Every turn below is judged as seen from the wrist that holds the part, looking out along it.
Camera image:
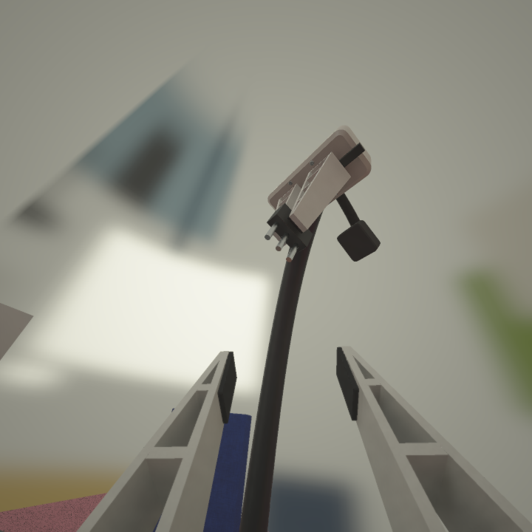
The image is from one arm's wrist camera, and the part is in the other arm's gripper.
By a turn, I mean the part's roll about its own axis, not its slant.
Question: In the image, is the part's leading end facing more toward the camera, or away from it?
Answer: toward
